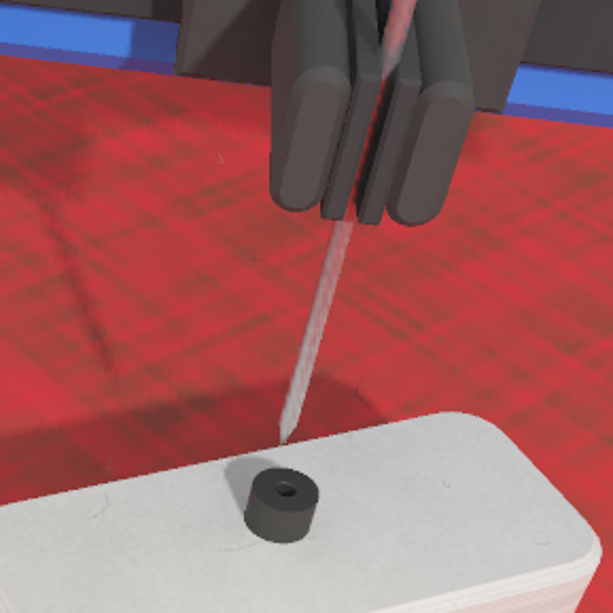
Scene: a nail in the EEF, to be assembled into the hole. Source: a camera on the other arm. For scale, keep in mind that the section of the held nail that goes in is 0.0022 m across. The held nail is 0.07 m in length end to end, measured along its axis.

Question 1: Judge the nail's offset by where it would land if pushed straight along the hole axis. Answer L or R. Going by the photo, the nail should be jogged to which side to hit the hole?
R
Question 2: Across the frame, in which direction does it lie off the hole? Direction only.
left
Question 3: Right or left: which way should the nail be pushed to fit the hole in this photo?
It should be pushed to the right.
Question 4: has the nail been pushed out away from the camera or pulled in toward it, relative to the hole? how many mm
pushed out away from the camera, 1 mm
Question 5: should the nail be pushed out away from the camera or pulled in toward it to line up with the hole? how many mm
pulled in toward the camera, 1 mm
